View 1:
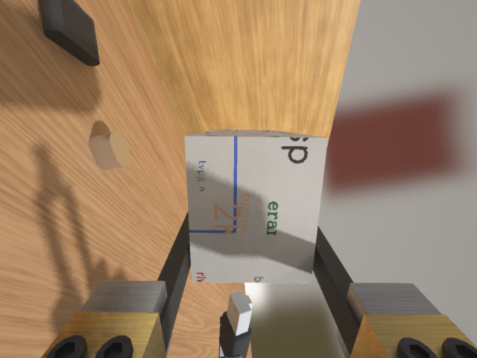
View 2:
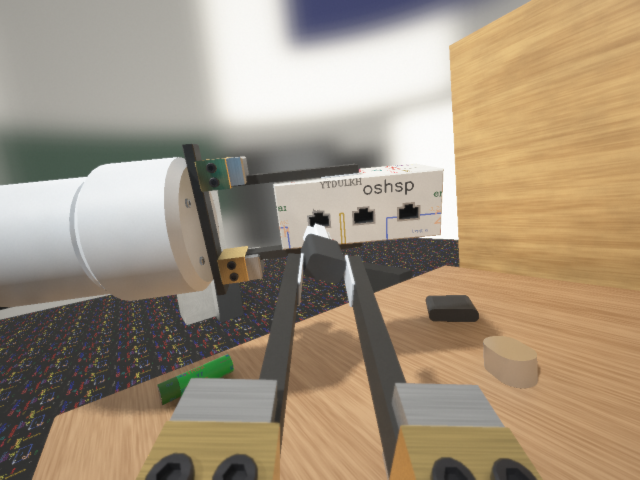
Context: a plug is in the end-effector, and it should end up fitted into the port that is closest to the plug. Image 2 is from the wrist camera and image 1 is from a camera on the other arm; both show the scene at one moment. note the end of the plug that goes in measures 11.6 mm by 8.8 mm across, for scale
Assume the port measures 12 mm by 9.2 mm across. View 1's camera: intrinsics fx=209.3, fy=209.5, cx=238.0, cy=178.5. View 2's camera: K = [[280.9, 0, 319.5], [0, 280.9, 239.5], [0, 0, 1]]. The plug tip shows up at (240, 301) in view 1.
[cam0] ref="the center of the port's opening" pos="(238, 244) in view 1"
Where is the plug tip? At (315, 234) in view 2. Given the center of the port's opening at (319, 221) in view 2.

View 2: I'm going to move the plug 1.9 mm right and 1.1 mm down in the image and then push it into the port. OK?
No. Tilt the plug's tail end 7 degrees left and 6 degrees up in the image, pivoting on its tip. Roll it 26 degrees counterclockwise, as seen from its tail end. Then make that move, and guide it straight in.
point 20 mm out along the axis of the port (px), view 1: (238, 281)
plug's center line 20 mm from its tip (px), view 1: (235, 329)
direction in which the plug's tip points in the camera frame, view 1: [0.13, -0.93, -0.35]
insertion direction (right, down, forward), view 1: [0.01, -0.97, -0.25]
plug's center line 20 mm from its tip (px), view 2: (321, 252)
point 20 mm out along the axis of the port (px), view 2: (319, 230)
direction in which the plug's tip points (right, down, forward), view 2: [-0.13, -0.41, 0.90]
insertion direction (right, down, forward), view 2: [-0.01, -0.32, 0.95]
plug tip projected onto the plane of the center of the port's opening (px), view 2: (316, 219)
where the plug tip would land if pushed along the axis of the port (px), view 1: (241, 246)
